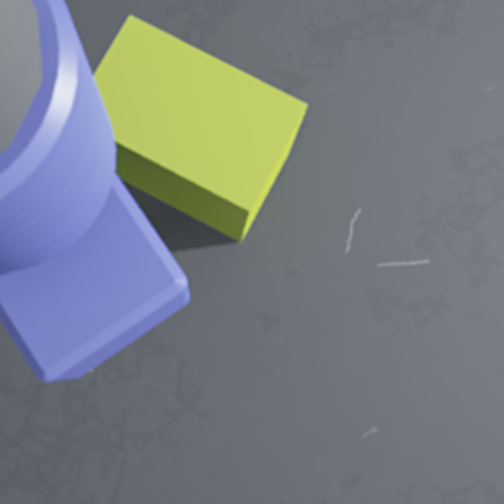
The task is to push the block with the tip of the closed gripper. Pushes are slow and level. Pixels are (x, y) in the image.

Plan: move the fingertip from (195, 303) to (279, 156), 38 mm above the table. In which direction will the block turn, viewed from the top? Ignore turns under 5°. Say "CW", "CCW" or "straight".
CCW

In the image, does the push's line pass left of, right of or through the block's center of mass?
Right of it

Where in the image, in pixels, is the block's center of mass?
(190, 138)

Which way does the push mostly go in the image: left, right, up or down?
up
